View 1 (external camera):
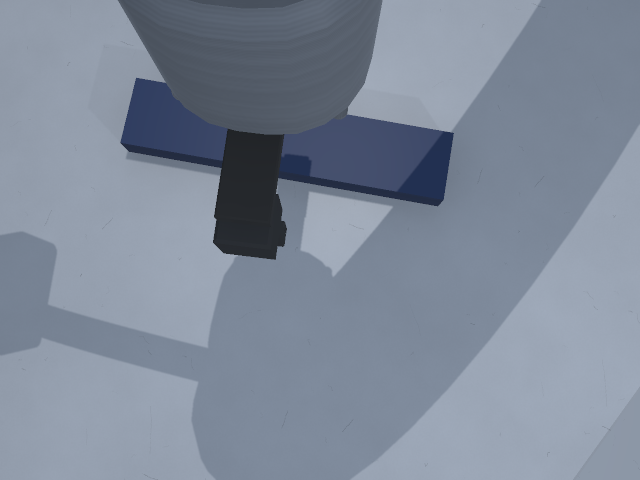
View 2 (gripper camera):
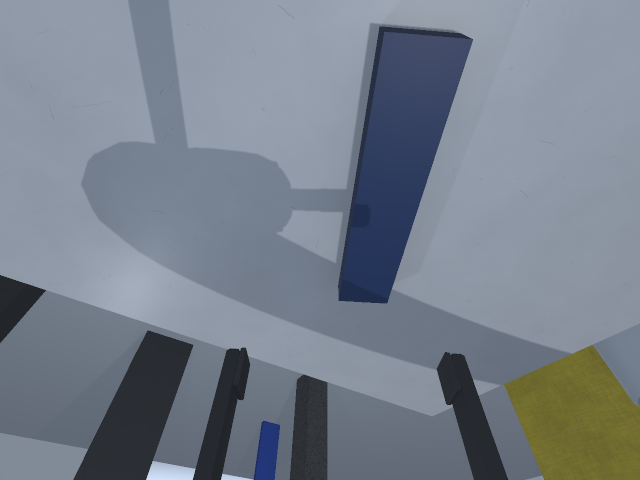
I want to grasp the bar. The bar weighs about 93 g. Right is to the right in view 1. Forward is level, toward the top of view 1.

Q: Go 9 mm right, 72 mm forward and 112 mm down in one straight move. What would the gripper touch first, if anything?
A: The bar
